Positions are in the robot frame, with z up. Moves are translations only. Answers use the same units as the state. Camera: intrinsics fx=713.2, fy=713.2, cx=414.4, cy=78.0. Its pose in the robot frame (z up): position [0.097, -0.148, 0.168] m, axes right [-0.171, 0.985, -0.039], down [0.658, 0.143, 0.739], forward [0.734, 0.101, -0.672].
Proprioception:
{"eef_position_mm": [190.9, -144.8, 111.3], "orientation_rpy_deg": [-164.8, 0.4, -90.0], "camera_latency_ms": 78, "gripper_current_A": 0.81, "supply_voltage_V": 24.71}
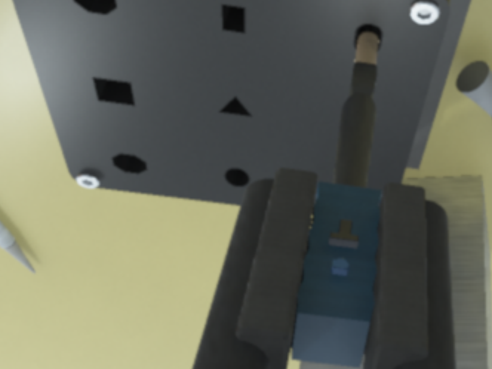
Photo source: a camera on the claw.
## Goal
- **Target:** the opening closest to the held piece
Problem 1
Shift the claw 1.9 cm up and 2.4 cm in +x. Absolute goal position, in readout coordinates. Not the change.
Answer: [214.9, -144.8, 130.3]
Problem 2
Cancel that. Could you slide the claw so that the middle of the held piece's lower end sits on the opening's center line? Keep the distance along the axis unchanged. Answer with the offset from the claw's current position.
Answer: [0.0, 0.0, 0.0]
